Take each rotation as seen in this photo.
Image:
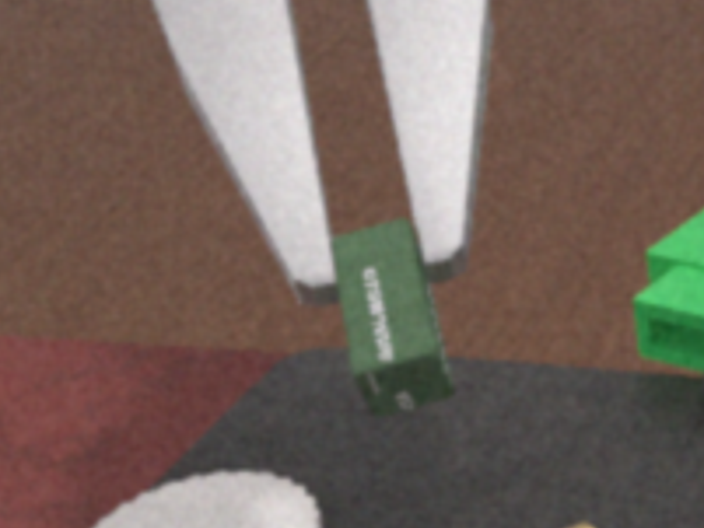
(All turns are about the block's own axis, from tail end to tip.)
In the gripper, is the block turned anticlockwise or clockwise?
Anticlockwise
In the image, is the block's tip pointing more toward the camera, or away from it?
Toward
